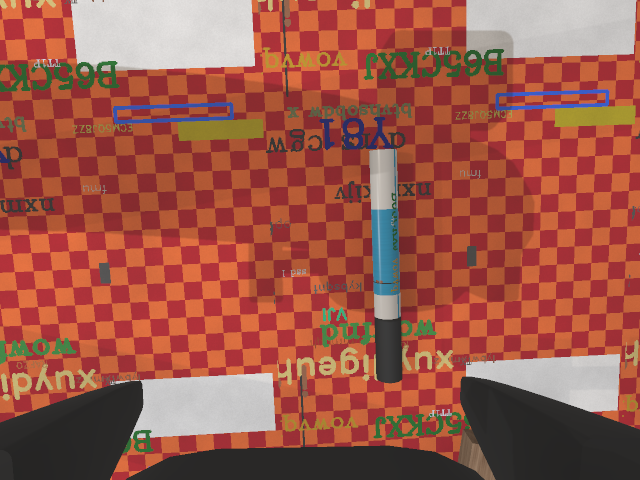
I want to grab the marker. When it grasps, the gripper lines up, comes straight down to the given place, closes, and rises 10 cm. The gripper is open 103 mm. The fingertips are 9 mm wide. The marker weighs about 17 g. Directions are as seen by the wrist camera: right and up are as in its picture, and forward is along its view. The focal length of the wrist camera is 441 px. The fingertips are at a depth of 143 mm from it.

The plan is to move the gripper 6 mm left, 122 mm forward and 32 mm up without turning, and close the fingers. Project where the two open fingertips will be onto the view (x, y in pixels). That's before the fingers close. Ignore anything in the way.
(215, 268) and (386, 267)

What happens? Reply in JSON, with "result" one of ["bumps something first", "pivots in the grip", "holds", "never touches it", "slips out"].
{"result": "bumps something first"}

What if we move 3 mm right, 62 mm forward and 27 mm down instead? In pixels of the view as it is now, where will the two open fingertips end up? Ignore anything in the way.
(203, 405) and (425, 401)

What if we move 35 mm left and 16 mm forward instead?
(63, 377) and (351, 373)

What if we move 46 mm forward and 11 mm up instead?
(186, 331) and (426, 329)

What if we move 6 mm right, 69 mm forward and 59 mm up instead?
(214, 218) and (428, 218)

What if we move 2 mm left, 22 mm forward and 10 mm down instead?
(160, 400) and (435, 396)
